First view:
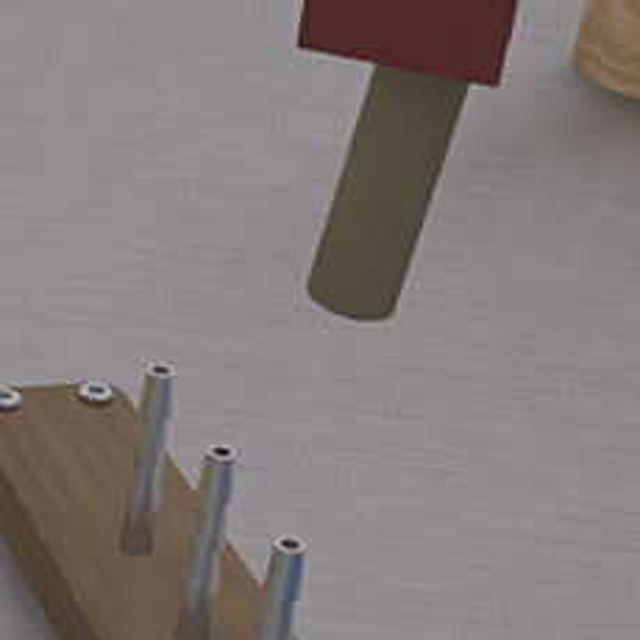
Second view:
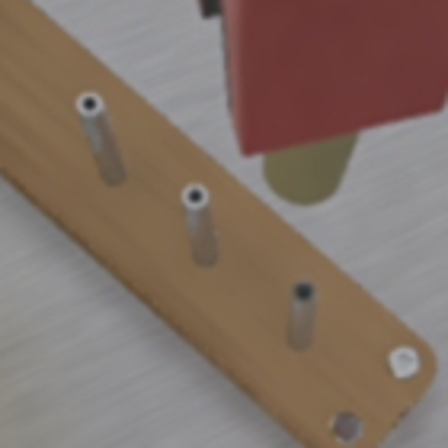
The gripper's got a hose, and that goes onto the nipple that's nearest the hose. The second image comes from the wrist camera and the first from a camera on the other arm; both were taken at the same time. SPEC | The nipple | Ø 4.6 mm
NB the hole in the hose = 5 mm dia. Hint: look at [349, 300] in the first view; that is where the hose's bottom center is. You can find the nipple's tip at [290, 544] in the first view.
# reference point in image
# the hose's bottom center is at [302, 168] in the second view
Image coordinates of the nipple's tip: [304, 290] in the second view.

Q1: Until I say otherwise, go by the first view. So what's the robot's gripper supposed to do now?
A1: Swing the hose's tail end 7° left, pivoting on its bottom. Move the hose 2 mm left and 7 mm towards the camera. Then guide it straight on.
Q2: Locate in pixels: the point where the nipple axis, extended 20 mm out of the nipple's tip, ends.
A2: [318, 389]
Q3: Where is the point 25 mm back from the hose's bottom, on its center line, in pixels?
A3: [416, 93]
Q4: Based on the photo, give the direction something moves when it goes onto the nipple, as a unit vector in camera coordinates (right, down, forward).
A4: [-0.14, 0.88, 0.45]
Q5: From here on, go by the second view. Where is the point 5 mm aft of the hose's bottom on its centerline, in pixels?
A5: [308, 150]
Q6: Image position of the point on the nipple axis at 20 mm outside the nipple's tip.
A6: [307, 245]
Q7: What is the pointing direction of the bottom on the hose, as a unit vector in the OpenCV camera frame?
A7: [-0.20, 0.32, 0.93]
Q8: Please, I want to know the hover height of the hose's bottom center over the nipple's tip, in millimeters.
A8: 28 mm
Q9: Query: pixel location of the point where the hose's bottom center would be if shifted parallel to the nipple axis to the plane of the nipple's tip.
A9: [298, 243]
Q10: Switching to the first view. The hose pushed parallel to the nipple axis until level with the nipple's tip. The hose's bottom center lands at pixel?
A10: [309, 516]
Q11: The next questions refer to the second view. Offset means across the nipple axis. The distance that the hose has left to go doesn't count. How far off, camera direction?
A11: 7 mm too far from the camera.
